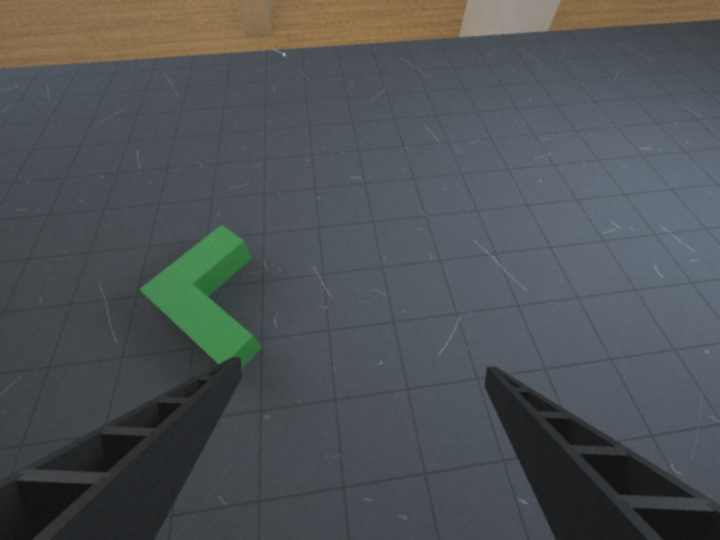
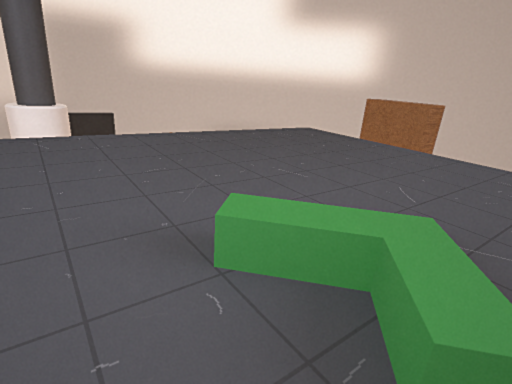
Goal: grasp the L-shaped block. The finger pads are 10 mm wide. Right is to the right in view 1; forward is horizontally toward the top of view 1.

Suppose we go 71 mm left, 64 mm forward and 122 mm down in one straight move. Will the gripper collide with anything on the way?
Yes
